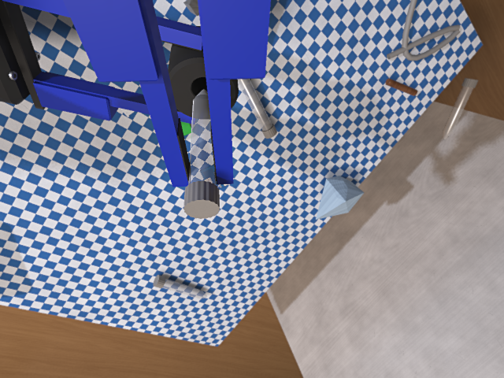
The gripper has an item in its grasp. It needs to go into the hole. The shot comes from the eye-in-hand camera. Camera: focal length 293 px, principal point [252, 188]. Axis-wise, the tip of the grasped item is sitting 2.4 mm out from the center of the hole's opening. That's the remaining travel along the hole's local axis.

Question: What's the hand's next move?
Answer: It's lined up and straight, so slide it straight in.
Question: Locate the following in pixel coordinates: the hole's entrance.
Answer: [204, 89]
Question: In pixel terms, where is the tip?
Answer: [204, 91]
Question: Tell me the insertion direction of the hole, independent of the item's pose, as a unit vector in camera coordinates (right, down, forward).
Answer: [-0.09, -0.81, 0.58]
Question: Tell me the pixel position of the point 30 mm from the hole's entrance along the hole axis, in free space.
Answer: [203, 122]
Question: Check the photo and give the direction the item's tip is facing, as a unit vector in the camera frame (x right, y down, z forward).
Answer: [-0.08, -0.81, 0.58]
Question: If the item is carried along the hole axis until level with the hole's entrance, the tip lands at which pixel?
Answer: [204, 89]
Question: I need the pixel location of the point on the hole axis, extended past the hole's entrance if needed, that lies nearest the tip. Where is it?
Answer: [203, 91]
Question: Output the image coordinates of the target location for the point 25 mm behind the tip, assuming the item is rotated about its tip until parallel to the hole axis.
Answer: [203, 119]
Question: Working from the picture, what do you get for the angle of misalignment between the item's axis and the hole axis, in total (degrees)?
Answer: 0
